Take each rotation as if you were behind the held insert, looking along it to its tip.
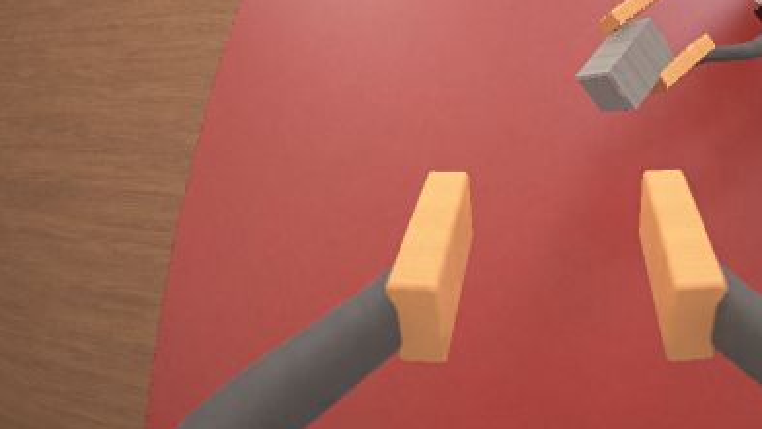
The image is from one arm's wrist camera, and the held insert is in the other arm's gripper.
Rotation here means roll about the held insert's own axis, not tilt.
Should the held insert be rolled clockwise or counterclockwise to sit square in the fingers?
Clockwise

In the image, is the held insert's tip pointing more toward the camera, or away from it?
Toward
